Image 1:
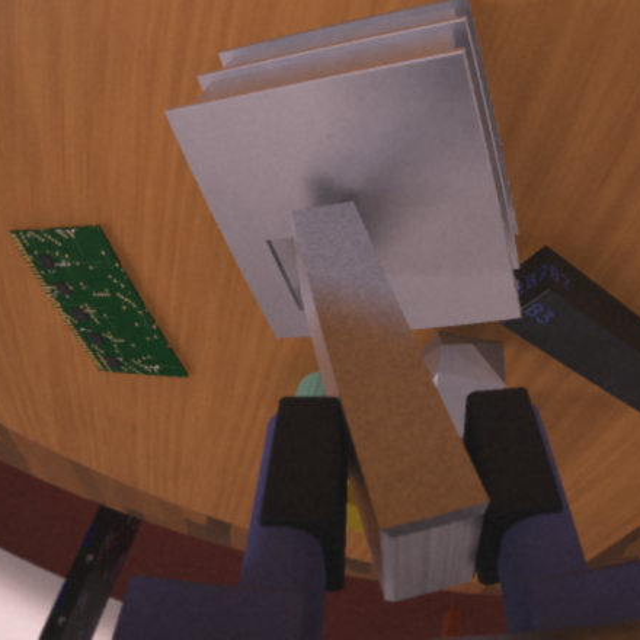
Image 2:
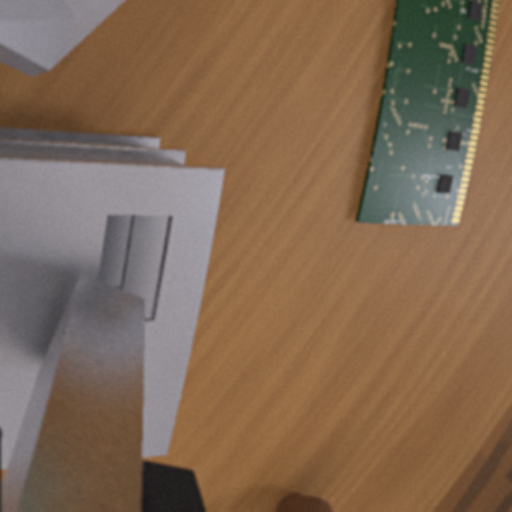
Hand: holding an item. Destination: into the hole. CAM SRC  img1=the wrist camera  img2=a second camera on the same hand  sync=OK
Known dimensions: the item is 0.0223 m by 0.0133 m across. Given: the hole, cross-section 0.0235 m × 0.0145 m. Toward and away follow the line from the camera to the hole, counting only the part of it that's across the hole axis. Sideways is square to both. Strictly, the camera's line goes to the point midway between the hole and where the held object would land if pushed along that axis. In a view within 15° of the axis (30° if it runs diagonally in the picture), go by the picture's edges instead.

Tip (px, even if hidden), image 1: [325, 247]
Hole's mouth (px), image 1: [310, 275]
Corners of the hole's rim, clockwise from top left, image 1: [265, 240], [323, 233], [353, 307], [299, 311]
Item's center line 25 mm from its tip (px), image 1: [349, 320]
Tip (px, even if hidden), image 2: [91, 332]
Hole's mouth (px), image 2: [132, 270]
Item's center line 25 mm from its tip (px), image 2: [80, 392]
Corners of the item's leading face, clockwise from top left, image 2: [84, 278], [137, 299], [97, 383], [46, 363]
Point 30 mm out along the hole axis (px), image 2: [199, 333]
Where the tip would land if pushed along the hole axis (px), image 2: [83, 322]
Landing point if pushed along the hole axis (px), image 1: [329, 233]
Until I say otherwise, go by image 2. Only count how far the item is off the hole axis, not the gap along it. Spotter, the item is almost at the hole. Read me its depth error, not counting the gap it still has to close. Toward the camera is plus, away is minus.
-1.7 mm
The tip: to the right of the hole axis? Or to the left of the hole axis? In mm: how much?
Left, 14.4 mm
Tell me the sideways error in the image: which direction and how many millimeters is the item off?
Left, 14.4 mm
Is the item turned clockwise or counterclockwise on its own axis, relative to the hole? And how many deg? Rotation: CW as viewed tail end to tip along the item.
Clockwise, 14°
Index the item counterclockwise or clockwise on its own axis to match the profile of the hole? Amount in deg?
Counterclockwise, 14°
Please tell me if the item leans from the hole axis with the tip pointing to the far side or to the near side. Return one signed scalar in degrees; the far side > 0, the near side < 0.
18
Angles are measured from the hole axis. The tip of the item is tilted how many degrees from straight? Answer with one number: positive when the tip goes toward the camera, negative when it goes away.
-18°
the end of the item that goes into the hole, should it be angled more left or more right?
left
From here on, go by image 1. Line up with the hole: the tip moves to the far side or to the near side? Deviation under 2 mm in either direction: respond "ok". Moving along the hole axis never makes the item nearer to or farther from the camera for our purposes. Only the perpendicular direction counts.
Far side
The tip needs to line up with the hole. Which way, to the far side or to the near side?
Far side
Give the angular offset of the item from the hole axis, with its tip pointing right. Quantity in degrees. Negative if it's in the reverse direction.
-20
